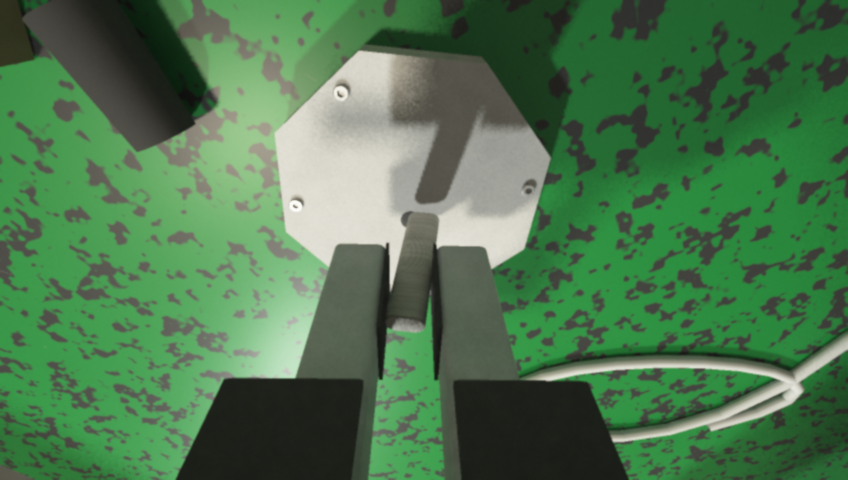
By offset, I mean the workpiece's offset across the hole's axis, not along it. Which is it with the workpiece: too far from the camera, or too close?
Too close to the camera, 4.2 mm.
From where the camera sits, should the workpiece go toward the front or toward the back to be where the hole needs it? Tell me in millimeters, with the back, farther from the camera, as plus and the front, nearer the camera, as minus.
+4.2 mm
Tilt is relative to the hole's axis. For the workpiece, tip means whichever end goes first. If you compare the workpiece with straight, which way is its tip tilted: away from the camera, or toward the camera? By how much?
Toward the camera, 5.4 degrees
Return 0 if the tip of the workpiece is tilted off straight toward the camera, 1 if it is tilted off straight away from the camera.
0
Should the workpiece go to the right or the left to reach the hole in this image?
The left
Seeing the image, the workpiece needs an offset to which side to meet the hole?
The left
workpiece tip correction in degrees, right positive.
-7.2
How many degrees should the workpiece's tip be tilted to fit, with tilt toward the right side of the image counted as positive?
-7.2°
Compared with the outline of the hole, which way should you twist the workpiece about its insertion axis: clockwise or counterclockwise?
Twist it clockwise.
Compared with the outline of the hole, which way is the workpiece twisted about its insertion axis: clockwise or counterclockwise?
It's twisted counterclockwise.
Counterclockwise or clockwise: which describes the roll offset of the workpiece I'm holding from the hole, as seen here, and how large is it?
Counterclockwise, 26.1°.
